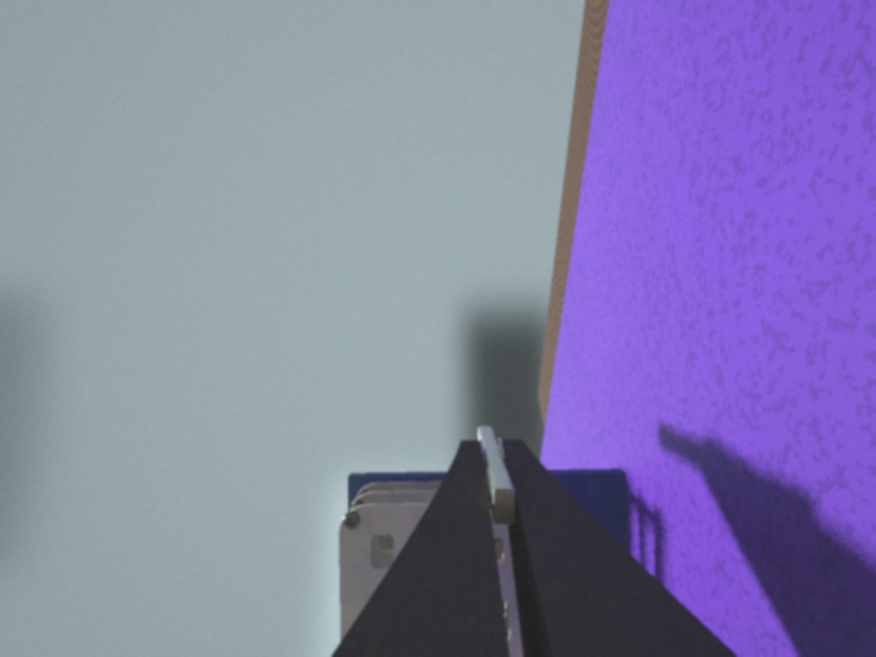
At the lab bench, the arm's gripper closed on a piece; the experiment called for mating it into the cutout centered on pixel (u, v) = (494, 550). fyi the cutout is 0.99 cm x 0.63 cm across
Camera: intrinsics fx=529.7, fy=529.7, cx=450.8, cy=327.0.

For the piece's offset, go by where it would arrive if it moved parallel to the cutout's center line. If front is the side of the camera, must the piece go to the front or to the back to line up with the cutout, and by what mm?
To the back, 45.4 mm.
